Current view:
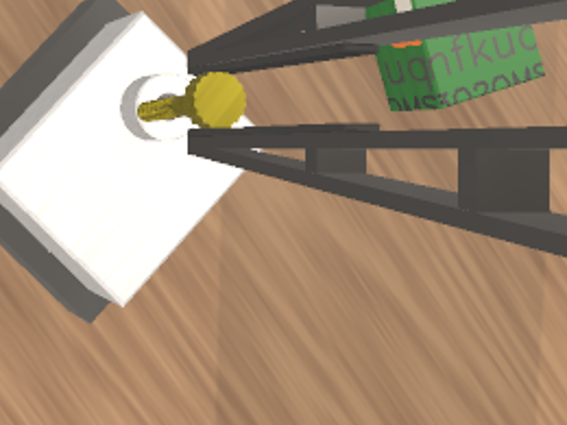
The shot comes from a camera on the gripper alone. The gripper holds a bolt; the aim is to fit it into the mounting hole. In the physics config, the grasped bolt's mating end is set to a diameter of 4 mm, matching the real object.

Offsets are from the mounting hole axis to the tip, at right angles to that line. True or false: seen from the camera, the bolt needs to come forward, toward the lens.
False
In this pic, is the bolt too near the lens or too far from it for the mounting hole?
Too near
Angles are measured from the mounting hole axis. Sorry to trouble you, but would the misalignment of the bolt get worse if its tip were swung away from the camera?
No
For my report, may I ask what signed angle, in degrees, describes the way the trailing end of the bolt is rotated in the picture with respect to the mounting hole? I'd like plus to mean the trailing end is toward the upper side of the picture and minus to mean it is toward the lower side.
+2°
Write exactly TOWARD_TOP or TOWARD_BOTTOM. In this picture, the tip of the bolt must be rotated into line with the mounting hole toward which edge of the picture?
TOWARD_TOP
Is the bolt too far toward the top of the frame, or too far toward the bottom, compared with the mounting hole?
Too far toward the bottom
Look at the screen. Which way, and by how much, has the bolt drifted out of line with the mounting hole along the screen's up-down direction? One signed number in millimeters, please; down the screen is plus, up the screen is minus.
+0.6 mm
